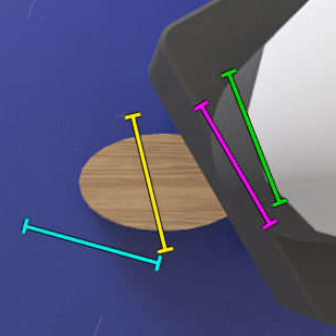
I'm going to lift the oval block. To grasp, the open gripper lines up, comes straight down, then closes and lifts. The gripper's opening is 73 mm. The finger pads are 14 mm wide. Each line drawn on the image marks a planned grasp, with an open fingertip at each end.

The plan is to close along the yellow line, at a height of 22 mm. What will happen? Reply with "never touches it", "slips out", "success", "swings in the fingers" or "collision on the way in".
success
